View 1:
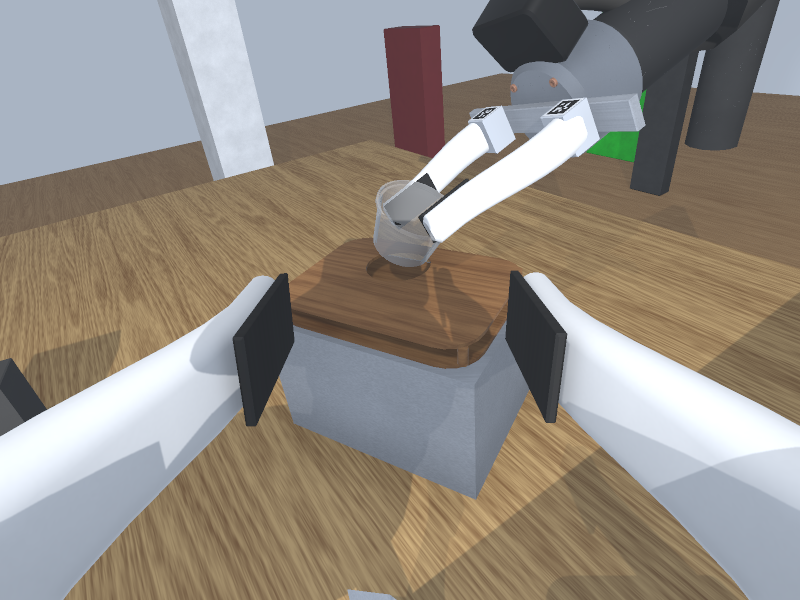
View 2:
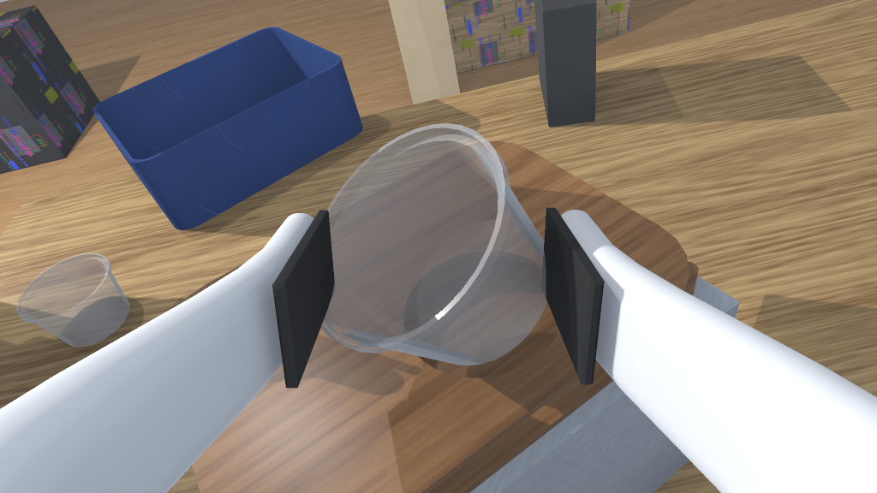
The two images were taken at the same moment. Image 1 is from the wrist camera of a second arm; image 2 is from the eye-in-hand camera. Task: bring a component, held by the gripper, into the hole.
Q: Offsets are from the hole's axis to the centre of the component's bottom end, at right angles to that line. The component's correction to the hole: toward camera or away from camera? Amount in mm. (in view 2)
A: Away from camera, 4.1 mm.
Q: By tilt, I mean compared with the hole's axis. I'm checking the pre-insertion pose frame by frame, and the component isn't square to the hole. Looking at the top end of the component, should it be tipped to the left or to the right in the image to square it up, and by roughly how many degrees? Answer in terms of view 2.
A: To the right, about 26°
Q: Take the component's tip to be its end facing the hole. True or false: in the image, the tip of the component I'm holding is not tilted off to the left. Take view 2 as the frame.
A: True
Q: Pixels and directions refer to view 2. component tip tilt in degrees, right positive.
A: 26
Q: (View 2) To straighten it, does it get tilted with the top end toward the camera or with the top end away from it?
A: Top away
